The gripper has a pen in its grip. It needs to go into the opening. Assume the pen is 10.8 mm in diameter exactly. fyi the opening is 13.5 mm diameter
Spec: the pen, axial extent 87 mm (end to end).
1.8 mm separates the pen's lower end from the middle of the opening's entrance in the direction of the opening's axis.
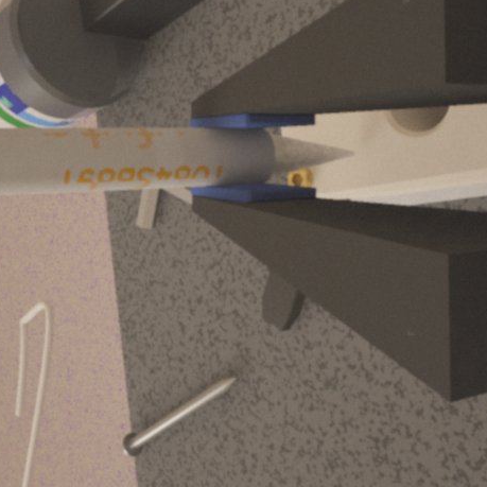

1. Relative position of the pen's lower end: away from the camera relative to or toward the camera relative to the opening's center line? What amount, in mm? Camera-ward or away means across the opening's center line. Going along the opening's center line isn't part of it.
away, 13 mm
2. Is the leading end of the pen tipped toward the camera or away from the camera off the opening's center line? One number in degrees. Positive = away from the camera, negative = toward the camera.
-15
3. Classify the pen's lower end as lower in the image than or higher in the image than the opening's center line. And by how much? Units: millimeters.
lower, 12 mm
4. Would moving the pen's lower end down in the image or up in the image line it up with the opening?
up
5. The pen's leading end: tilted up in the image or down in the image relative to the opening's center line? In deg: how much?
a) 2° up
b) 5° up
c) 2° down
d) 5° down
a
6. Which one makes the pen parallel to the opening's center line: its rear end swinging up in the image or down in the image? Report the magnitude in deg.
up, 2°
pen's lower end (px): (353, 153)
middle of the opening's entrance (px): (415, 98)
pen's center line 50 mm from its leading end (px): (130, 158)
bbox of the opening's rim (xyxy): [385, 64, 448, 132]
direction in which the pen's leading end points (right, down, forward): [0.89, -0.01, 0.45]
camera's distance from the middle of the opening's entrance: 13.3 cm
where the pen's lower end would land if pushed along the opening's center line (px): (358, 153)
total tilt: 15°
